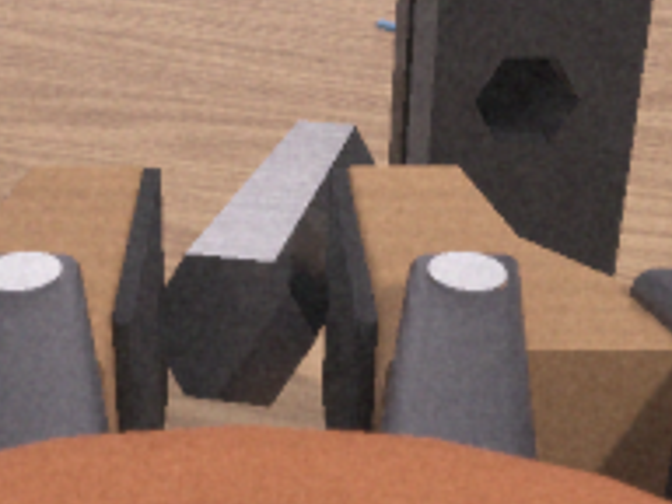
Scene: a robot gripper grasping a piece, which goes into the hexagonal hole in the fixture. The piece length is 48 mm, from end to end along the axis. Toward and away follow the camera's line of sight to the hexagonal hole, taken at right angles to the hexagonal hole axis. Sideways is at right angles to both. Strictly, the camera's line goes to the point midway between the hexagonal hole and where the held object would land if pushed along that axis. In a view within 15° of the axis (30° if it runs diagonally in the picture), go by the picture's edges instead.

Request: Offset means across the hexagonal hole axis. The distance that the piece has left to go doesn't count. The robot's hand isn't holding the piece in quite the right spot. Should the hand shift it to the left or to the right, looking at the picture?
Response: It should shift it to the right.
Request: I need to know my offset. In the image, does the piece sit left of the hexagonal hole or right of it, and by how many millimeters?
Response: Left of it, 26.3 mm
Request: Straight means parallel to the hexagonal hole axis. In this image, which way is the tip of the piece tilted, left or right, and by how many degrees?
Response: Right, 8 degrees
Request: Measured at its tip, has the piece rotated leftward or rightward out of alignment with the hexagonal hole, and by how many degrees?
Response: Rightward, 8°
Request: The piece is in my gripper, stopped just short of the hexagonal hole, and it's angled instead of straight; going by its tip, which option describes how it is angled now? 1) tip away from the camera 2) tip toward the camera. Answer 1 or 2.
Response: 1
